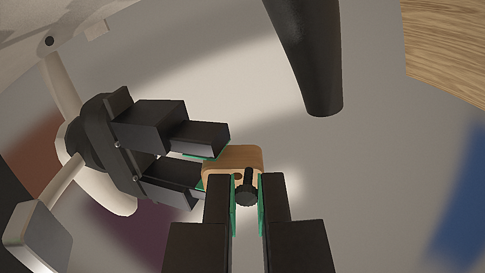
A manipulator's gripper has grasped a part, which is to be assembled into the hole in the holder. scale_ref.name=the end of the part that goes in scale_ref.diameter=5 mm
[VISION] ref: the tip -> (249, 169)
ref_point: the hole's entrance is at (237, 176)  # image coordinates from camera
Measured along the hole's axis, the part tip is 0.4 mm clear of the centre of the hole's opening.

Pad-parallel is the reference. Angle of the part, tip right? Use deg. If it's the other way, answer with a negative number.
6
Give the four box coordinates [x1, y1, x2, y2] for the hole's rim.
[231, 172, 242, 179]
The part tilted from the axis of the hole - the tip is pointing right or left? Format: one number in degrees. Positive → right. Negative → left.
6
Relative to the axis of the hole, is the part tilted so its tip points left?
No
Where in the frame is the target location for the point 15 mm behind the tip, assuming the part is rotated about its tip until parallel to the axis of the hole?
(249, 190)
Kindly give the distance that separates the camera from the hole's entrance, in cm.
13.7 cm
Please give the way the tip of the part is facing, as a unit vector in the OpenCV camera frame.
[0.09, -0.58, 0.81]
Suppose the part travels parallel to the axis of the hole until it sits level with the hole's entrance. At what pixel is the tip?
(249, 169)
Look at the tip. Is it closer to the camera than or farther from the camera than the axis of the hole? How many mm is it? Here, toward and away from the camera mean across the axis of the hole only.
5 mm closer
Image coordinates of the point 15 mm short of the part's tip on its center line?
(246, 190)
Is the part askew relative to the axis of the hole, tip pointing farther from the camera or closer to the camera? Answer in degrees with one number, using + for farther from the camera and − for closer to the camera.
1
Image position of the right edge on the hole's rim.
(242, 176)
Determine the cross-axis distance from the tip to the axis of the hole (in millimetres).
9
